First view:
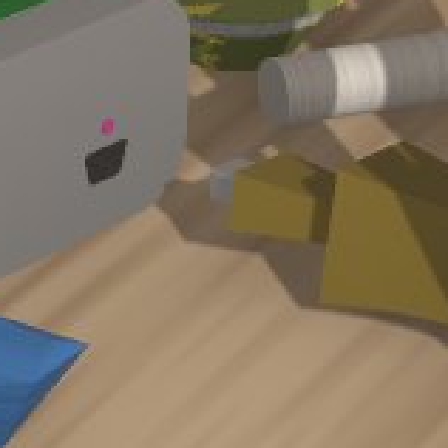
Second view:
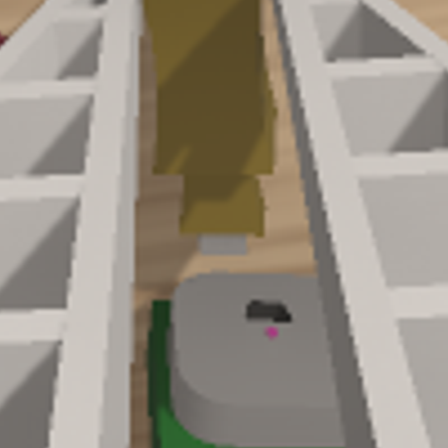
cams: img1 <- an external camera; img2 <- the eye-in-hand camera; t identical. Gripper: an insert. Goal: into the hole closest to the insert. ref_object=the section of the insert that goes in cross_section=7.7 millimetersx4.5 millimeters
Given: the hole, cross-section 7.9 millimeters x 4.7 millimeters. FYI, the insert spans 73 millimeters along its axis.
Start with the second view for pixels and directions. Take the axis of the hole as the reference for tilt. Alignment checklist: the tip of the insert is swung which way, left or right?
right
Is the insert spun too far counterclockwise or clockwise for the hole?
Clockwise
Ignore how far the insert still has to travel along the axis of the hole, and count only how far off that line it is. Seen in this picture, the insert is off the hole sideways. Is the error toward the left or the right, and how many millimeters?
Toward the left, 8.4 mm
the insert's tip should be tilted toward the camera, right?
yes
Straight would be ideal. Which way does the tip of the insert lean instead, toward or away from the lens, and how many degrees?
Away from the lens, 2°
